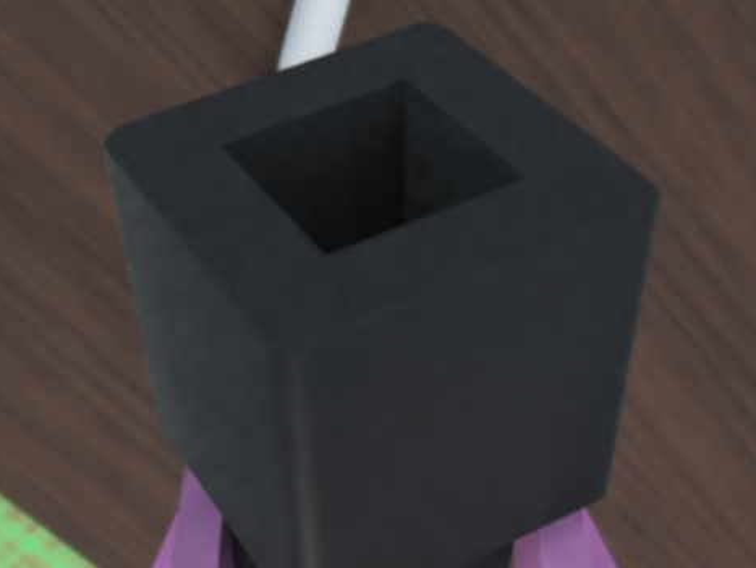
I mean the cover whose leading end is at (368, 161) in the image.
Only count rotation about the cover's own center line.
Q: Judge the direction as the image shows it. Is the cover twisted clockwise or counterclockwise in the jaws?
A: counterclockwise
